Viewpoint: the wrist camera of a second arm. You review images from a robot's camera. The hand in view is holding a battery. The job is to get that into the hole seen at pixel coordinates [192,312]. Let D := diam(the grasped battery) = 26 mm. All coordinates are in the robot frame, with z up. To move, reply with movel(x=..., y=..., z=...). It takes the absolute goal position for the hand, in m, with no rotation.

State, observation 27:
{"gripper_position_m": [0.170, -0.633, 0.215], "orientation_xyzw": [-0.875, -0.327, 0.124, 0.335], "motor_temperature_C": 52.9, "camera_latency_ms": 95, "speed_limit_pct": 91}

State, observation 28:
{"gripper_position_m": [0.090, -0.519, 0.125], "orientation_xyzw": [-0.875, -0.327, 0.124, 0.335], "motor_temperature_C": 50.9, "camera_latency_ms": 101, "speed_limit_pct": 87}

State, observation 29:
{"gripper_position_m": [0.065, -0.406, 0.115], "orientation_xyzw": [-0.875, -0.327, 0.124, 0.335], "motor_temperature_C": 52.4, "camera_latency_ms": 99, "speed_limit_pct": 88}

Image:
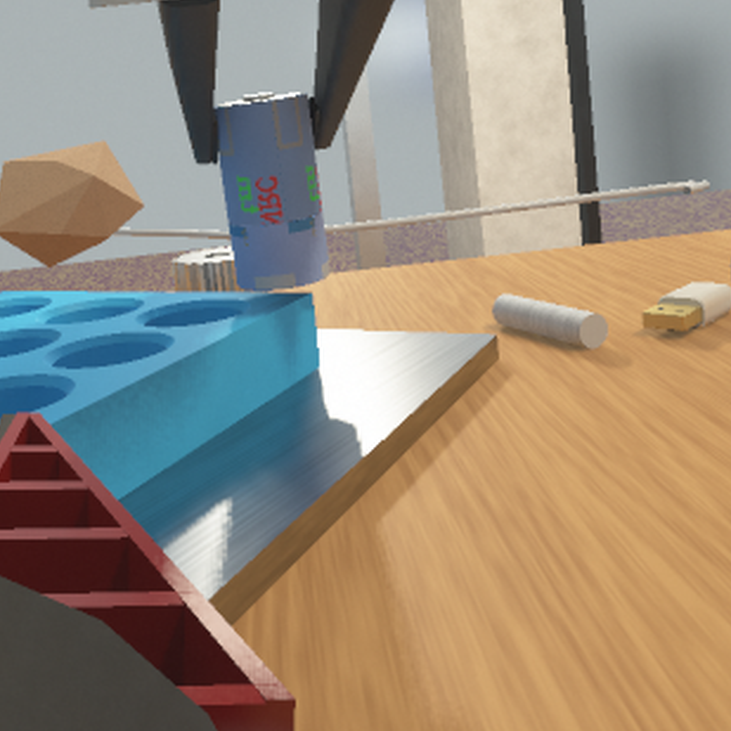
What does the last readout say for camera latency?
99 ms

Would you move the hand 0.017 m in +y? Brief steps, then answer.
Now at [0.065, -0.406, 0.115]
Move by [0.000, 0.017, 0.000]
x: 0.065 + 0.000 = 0.065
y: -0.406 + 0.017 = -0.389
z: 0.115 + 0.000 = 0.115
Answer: movel(x=0.065, y=-0.389, z=0.115)
